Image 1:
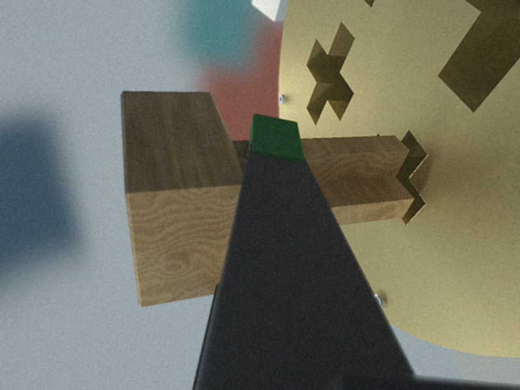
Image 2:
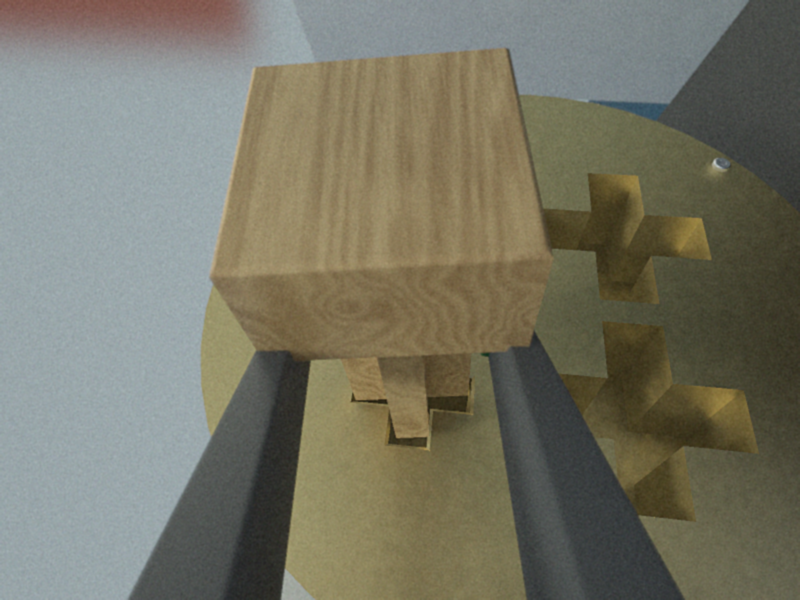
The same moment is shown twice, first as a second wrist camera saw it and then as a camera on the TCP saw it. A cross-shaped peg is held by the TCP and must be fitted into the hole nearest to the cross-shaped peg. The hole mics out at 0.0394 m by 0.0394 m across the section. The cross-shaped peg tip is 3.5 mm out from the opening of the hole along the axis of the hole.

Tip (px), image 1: (383, 178)
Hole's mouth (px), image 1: (391, 177)
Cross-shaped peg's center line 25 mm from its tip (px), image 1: (333, 182)
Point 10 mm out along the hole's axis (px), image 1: (372, 178)
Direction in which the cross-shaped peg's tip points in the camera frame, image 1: [0.94, -0.08, 0.32]
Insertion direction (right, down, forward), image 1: [0.94, -0.05, 0.34]
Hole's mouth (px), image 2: (413, 388)
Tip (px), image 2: (411, 383)
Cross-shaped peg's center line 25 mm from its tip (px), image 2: (406, 349)
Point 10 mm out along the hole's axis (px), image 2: (413, 376)
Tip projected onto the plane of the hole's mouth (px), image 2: (411, 387)
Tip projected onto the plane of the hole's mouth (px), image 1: (390, 178)
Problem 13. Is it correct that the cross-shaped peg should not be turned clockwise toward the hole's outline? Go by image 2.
No
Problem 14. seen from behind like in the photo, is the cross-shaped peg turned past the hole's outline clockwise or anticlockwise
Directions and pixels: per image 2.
anticlockwise
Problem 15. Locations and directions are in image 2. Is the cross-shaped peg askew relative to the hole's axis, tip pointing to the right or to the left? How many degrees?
2° right
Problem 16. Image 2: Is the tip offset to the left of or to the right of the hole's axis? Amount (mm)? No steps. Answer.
1 mm left
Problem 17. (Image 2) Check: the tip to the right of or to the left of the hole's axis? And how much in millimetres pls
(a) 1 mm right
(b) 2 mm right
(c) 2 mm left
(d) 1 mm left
d
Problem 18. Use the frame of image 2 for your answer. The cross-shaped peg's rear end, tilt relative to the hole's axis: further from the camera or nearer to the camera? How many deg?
1° nearer
